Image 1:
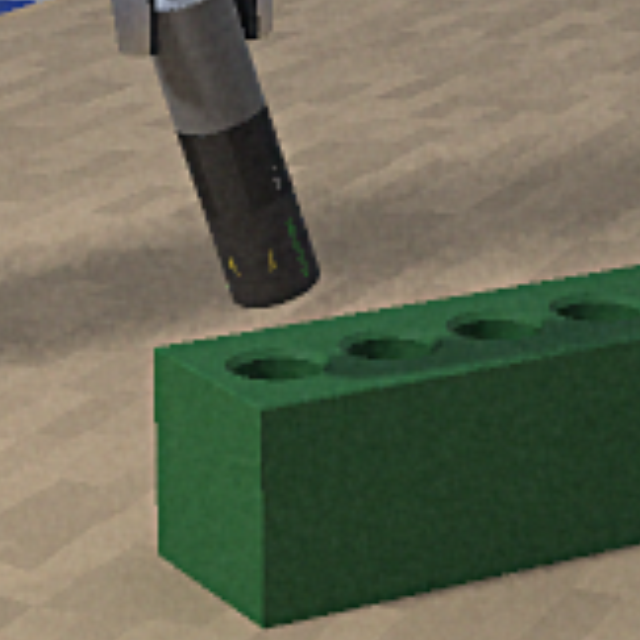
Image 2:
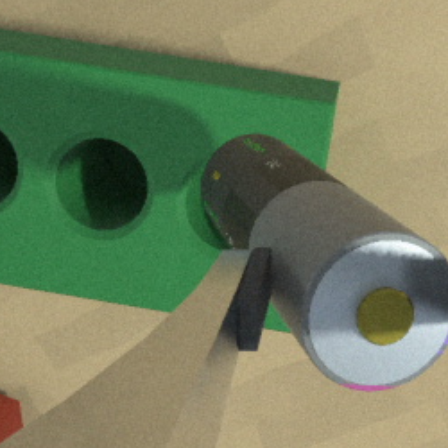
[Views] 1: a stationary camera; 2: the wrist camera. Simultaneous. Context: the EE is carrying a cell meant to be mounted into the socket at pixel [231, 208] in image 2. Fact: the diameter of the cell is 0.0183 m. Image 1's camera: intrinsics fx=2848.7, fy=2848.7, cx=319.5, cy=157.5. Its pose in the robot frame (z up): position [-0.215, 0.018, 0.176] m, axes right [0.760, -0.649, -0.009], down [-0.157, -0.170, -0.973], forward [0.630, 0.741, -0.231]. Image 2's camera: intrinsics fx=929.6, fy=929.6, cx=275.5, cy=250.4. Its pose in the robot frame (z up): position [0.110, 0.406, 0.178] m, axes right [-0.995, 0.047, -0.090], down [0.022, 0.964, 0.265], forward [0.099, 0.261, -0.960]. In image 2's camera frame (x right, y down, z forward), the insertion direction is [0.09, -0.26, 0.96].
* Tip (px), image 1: (276, 286)
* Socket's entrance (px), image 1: (278, 363)
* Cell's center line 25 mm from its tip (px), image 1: (240, 175)
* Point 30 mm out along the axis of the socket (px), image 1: (276, 221)
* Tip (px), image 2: (252, 186)
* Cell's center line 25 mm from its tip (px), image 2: (289, 221)
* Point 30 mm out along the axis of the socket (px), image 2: (206, 248)
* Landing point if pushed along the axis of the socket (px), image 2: (264, 165)
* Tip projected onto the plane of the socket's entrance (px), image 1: (278, 380)
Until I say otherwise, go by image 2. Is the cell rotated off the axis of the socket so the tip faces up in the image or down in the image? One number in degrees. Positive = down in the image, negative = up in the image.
-1
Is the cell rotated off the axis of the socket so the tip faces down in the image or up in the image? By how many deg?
1° up
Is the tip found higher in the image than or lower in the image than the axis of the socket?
Higher
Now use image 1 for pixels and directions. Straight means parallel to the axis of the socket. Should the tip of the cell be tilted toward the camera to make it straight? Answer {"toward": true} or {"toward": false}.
{"toward": true}
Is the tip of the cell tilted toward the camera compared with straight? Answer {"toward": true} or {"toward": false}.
{"toward": false}
